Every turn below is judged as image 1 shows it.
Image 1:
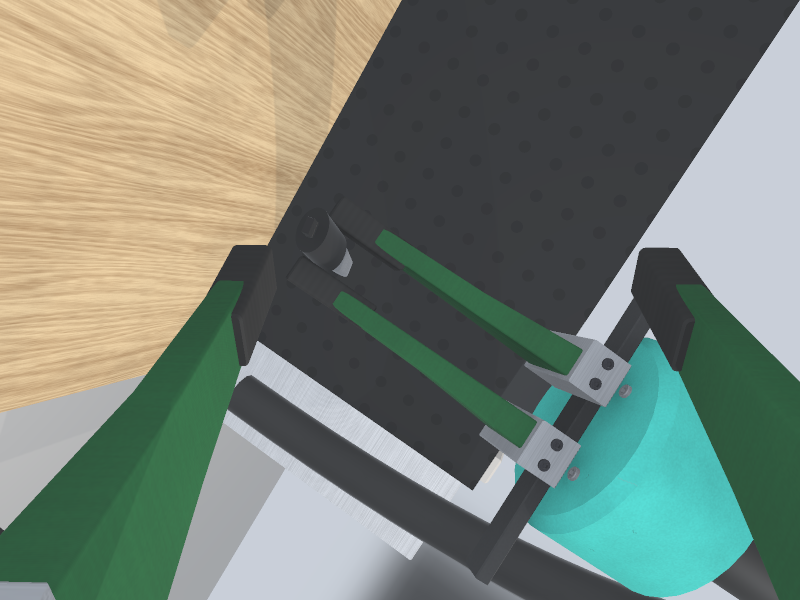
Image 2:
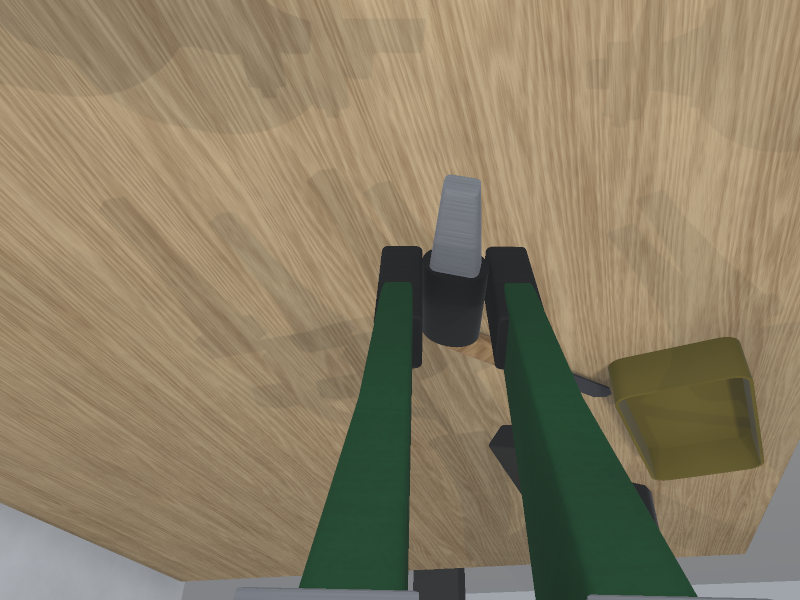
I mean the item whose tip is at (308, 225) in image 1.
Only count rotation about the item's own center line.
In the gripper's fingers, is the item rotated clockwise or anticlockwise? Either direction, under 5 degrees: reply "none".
Anticlockwise

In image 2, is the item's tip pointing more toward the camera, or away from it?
Away

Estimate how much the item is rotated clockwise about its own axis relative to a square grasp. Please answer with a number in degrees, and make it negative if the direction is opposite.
-13
